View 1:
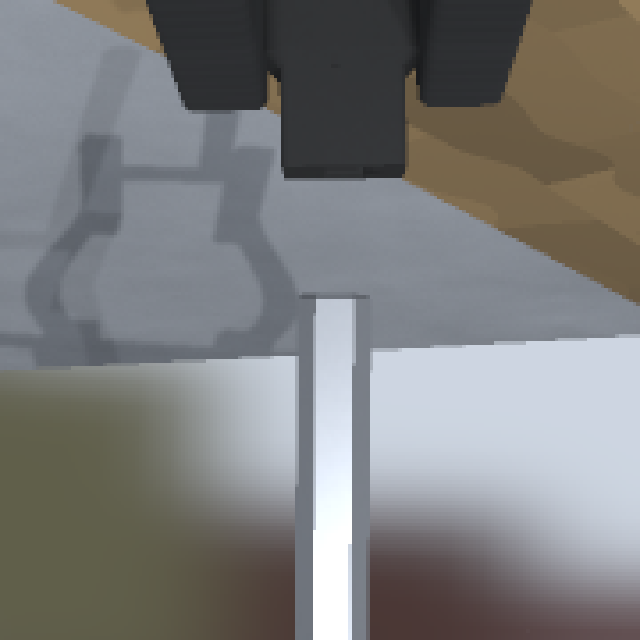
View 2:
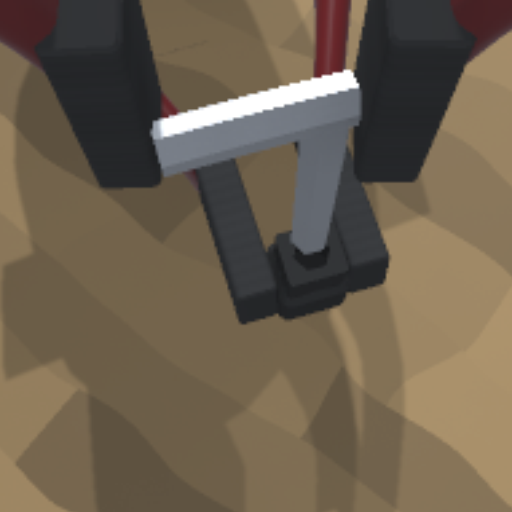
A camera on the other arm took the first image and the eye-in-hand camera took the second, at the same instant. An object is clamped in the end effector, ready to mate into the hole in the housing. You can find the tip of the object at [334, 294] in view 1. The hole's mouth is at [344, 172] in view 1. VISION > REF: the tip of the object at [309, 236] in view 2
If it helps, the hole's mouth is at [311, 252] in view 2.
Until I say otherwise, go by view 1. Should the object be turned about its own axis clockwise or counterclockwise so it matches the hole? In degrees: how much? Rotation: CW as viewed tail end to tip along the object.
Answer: 1° counterclockwise

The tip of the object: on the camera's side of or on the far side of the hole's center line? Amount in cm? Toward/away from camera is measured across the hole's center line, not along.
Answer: 0.01 cm to the far side

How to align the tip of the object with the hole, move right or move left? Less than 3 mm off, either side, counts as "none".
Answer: none

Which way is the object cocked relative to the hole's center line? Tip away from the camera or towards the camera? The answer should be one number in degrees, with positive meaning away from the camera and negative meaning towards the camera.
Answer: -1

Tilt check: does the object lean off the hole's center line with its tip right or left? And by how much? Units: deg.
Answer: 2° right

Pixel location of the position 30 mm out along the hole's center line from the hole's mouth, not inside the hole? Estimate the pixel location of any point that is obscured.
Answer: [351, 486]

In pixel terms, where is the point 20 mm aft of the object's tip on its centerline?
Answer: [332, 503]

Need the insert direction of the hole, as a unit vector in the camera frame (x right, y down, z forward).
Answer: [-0.02, -1.00, 0.03]

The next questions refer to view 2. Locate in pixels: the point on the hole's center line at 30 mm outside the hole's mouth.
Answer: [323, 201]

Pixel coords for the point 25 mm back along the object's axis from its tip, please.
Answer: [315, 195]

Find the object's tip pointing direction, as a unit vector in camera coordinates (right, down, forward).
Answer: [0.02, 0.15, 0.99]

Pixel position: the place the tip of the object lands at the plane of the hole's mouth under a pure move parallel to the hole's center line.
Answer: [305, 254]

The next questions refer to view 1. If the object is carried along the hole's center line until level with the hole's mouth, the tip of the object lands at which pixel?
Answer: [331, 172]

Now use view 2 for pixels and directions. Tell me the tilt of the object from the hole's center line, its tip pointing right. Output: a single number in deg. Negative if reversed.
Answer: 1
